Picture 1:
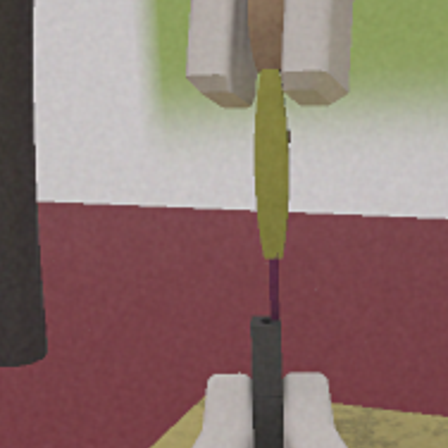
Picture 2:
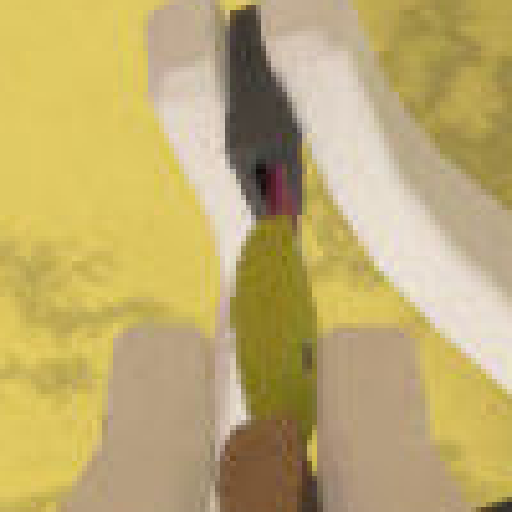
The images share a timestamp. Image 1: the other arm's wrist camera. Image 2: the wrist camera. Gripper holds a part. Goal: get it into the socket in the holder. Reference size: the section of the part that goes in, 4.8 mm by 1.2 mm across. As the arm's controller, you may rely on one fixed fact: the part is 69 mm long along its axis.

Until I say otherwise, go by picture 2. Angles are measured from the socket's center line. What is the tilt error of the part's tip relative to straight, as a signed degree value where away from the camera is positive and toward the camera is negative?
+4°

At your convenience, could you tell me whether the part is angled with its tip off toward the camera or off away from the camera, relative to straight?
Away

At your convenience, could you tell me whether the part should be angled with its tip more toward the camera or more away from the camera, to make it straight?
Toward

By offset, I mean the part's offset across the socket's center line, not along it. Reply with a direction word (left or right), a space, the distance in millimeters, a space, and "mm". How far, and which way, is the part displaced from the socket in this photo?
right 1.4 mm

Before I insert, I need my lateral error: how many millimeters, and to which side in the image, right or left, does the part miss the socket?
1.4 mm, right
